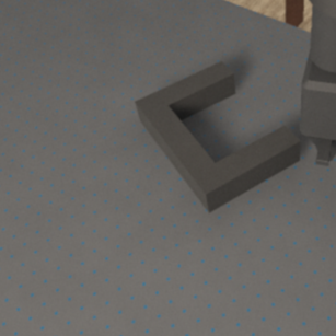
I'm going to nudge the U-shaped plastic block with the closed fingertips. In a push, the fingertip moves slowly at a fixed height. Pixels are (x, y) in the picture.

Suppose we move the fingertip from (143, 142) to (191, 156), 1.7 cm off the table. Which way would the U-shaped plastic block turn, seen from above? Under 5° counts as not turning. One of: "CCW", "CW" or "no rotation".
CCW

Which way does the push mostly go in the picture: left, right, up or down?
right
